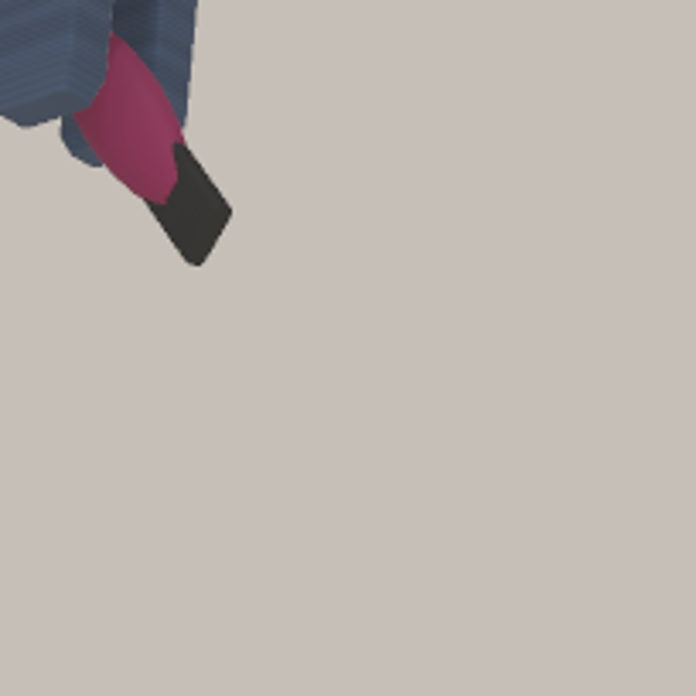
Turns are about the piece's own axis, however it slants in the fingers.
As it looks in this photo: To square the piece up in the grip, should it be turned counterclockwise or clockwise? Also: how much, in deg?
clockwise, 13°
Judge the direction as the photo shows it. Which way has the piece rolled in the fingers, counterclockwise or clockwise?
counterclockwise
